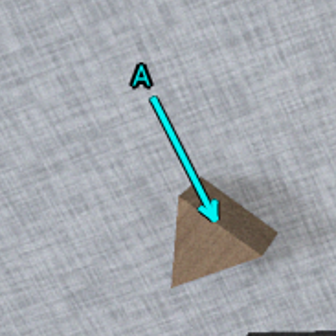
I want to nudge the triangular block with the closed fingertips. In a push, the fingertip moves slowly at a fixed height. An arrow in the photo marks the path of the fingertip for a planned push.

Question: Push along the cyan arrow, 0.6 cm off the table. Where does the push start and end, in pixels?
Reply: From (153, 99) to (214, 218)

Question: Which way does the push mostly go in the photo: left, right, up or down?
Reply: down

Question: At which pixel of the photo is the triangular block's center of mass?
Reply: (214, 235)

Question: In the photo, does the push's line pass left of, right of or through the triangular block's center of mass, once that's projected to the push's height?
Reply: Through it

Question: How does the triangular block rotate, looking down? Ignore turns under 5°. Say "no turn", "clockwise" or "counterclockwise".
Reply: no turn
